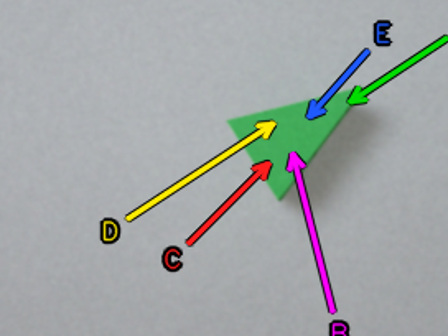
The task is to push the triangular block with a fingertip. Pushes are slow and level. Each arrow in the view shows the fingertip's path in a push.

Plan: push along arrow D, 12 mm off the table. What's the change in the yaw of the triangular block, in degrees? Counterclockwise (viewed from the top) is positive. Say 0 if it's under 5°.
-36
